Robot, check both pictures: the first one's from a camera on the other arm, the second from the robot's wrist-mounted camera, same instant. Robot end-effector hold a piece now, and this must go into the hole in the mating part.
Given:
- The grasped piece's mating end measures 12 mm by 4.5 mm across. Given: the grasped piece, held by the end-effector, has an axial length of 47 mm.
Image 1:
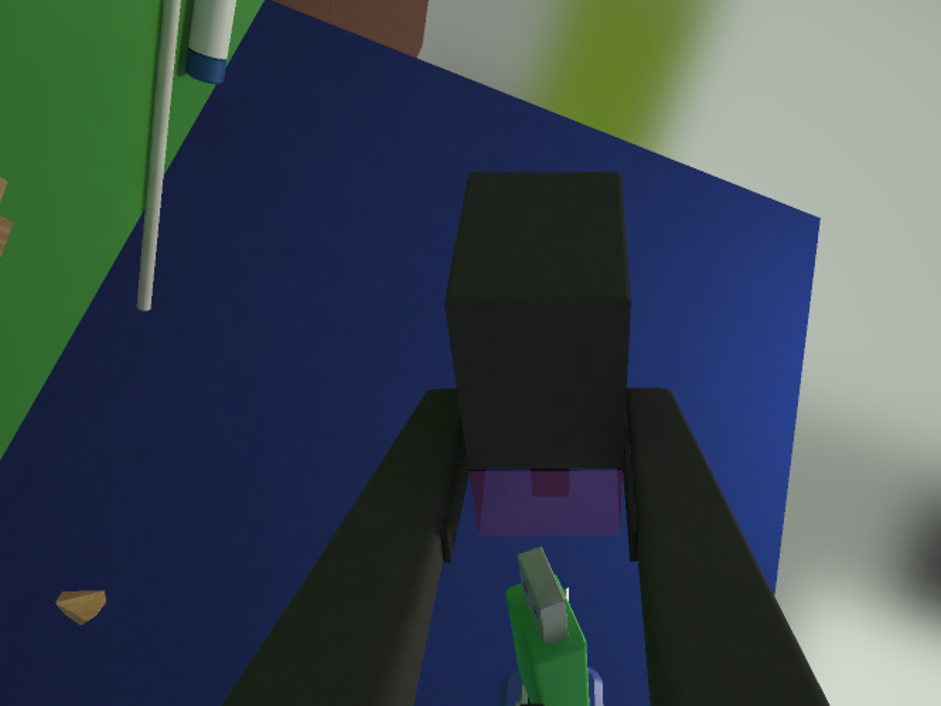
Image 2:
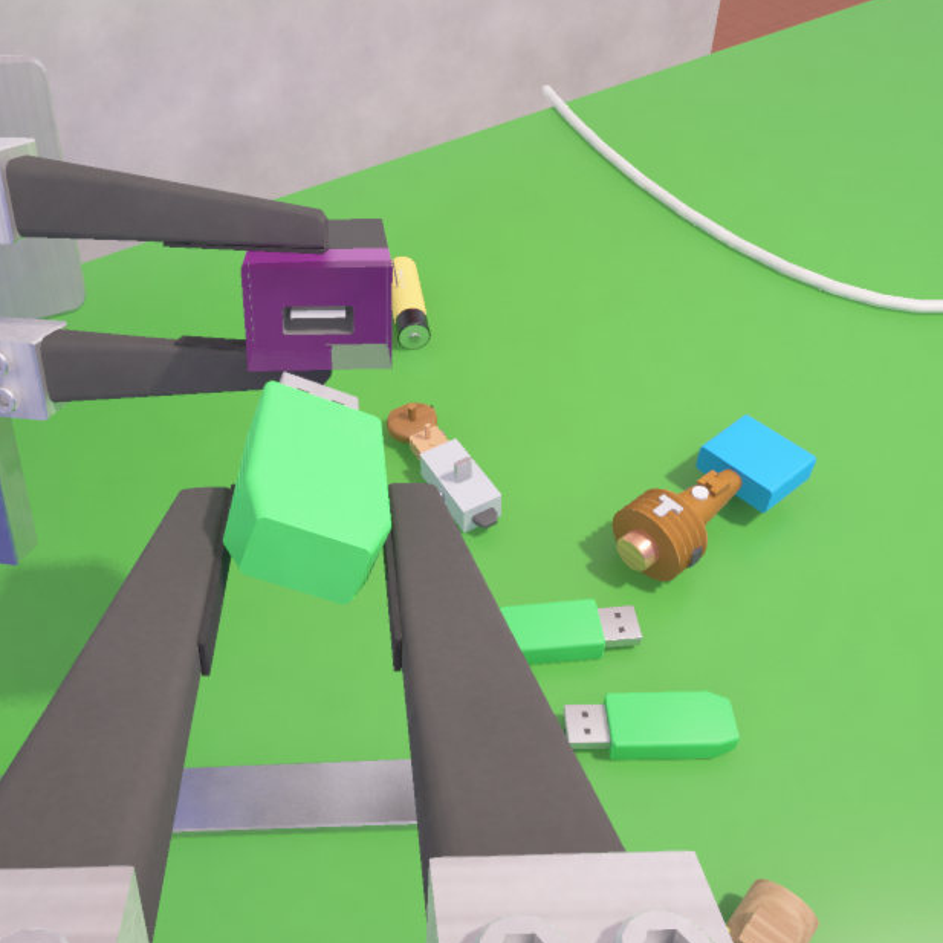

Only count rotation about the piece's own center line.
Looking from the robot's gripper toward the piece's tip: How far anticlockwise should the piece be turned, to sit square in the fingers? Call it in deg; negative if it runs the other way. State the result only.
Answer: +21

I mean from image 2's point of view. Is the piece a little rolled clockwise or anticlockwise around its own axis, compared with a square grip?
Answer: Clockwise

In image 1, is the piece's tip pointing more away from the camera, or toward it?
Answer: Toward

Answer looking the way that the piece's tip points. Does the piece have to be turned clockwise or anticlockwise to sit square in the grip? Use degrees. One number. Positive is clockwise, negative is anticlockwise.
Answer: -21
